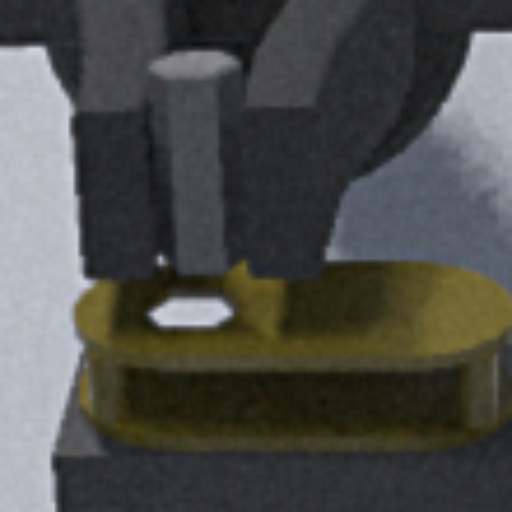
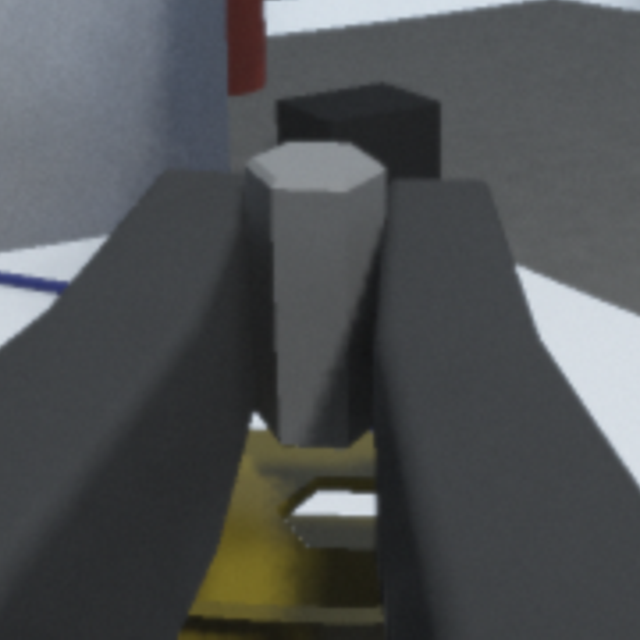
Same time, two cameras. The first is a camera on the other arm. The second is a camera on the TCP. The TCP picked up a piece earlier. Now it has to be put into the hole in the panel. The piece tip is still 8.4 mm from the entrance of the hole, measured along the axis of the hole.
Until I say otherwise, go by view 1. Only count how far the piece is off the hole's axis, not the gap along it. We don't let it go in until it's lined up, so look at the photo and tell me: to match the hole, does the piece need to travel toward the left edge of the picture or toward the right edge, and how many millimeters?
Toward the left edge, 2.3 mm

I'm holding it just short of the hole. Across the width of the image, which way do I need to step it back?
To the left.

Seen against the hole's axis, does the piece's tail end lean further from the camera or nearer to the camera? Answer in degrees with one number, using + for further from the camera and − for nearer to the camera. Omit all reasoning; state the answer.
3

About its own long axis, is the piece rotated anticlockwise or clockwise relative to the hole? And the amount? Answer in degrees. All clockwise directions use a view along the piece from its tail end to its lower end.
1 degree clockwise

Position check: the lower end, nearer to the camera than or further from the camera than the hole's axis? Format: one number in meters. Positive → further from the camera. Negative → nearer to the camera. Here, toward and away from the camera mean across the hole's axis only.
-0.0040

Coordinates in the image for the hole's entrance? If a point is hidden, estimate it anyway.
(191, 305)

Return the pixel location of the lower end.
(206, 260)

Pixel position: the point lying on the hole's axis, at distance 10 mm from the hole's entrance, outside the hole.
(187, 238)

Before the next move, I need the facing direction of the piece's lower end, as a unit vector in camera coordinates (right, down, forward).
[0.07, 0.96, 0.27]

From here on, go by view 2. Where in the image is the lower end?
(319, 420)

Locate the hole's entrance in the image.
(348, 511)

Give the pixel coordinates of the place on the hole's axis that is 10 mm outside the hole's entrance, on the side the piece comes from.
(345, 427)

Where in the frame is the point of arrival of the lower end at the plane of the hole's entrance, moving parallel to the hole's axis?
(322, 488)

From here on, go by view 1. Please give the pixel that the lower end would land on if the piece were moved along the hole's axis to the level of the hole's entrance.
(209, 317)
